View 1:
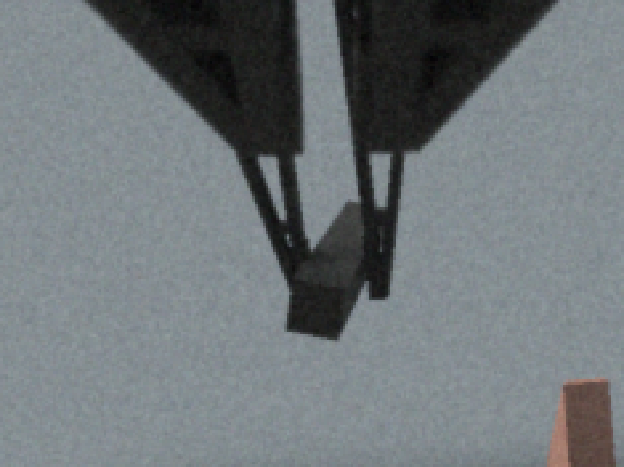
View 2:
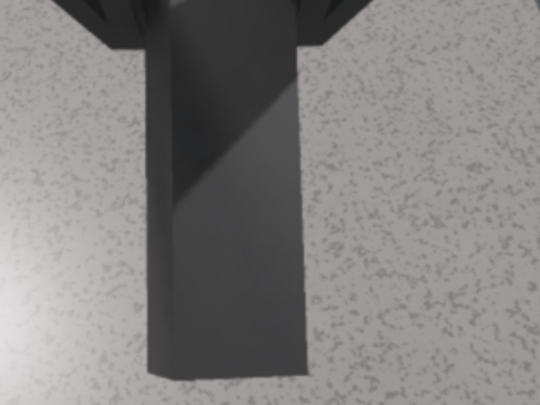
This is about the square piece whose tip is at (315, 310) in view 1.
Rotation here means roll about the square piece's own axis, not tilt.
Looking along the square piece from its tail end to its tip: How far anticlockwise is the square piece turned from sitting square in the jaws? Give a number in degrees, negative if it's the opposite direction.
+16.6
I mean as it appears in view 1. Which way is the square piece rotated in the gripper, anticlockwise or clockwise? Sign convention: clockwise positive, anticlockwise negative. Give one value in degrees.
+16.6
